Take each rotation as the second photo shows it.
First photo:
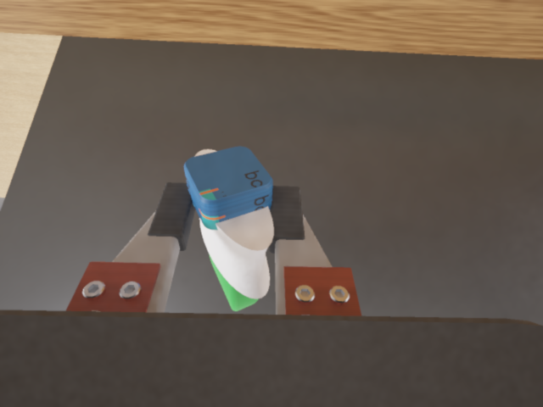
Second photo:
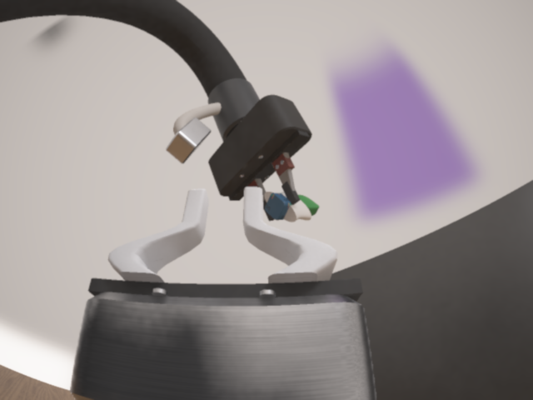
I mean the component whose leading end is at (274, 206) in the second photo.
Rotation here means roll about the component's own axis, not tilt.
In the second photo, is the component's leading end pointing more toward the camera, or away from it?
toward
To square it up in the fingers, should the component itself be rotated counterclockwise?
no
